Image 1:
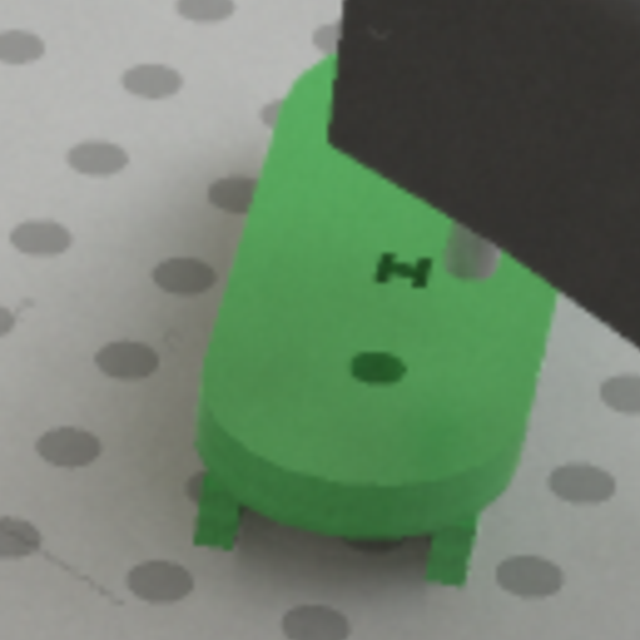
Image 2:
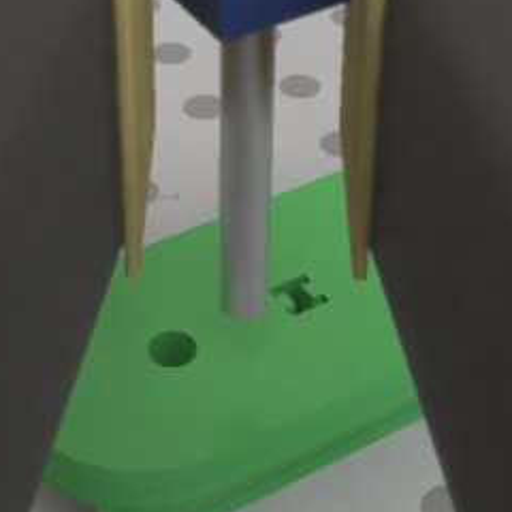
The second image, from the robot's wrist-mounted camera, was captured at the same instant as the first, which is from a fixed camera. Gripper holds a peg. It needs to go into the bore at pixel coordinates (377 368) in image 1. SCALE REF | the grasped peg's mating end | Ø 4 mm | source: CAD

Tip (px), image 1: (470, 264)
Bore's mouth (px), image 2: (172, 348)
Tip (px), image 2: (244, 302)
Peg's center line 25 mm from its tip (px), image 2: (247, 45)
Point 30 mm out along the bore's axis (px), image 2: (164, 56)
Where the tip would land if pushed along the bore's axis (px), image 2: (243, 370)
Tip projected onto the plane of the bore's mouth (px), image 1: (454, 348)
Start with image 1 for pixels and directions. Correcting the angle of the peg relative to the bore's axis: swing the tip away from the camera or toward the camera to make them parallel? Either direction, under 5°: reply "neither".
neither
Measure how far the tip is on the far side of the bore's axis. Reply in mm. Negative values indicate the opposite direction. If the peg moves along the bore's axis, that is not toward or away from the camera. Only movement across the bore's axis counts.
4
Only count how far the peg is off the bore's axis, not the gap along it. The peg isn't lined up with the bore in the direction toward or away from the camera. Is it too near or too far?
Too far
